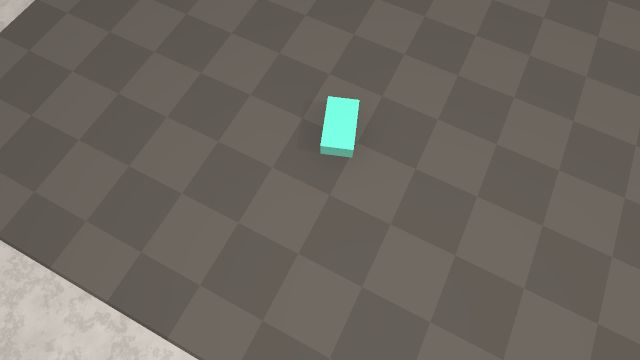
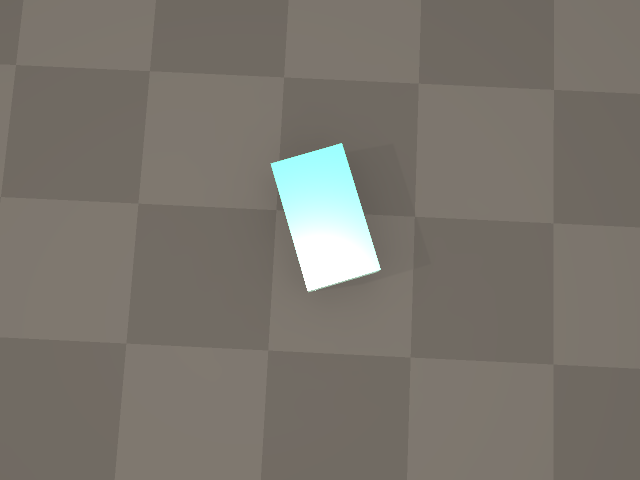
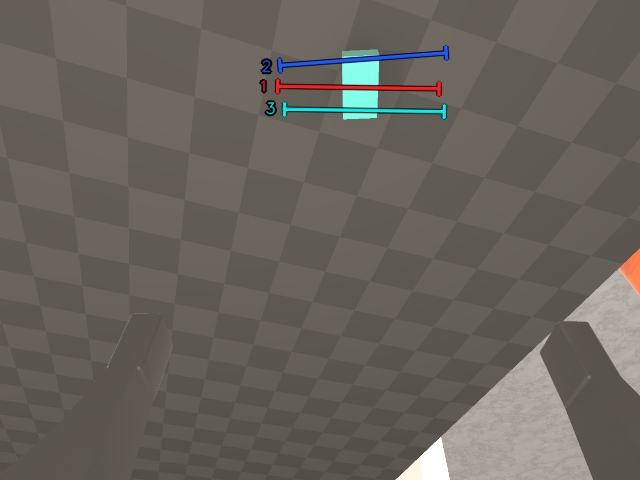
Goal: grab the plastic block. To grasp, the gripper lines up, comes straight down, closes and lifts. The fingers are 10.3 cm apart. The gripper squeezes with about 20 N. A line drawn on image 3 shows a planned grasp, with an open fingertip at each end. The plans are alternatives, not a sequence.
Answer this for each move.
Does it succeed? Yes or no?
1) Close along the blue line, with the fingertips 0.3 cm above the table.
Yes
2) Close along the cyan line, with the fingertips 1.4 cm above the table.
No
